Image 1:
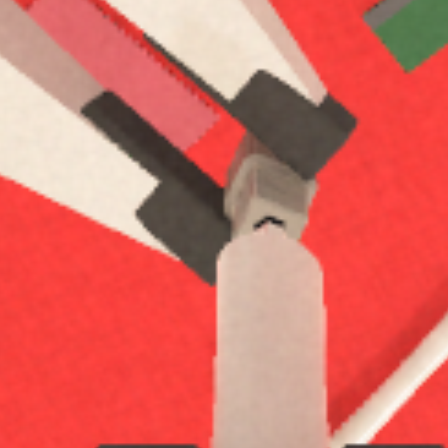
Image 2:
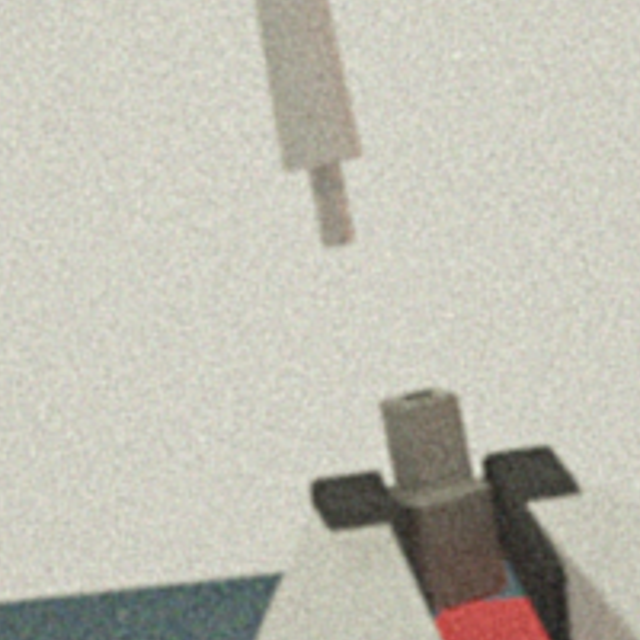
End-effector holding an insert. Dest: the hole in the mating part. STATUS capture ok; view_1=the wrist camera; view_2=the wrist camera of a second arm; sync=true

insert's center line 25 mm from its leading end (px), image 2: (297, 30)

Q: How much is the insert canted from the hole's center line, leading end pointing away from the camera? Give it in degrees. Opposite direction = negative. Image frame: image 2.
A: 0
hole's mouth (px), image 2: (417, 395)

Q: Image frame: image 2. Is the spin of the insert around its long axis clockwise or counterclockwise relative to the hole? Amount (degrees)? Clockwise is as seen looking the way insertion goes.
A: Can't tell exactly from this view: probably between 20° clockwise and 9° counterclockwise. A closer look or another angle would help.
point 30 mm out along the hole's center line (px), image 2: (368, 146)
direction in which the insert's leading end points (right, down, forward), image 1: [0.00, -0.33, 0.94]
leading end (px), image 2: (339, 246)

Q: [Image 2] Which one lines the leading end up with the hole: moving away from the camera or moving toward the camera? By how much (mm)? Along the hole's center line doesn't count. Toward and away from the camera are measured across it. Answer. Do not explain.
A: away, 5.6 mm
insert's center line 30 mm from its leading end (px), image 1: (270, 375)
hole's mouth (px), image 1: (270, 231)
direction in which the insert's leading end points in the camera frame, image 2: [0.19, 0.98, 0.01]
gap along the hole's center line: 19.4 mm
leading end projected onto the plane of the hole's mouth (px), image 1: (270, 174)
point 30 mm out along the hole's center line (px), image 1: (270, 346)
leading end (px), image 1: (270, 237)
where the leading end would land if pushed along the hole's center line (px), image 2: (371, 412)

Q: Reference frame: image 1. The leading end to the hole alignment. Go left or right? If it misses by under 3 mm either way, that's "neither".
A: neither
